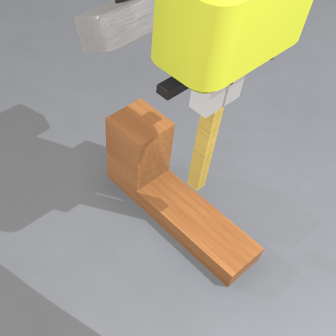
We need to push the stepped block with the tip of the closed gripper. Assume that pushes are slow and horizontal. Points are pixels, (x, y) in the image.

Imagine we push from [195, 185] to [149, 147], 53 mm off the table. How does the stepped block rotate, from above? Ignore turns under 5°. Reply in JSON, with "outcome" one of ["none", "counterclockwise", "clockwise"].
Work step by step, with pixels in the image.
In the image, it goes mostly left.
The center of mass is at [160, 180]. Projected to the push's height, it's at [163, 157].
The push's line passes through the center of mass.
Pushing left, through the center of mass, slides it with almost no turn.
Answer: {"outcome": "none"}
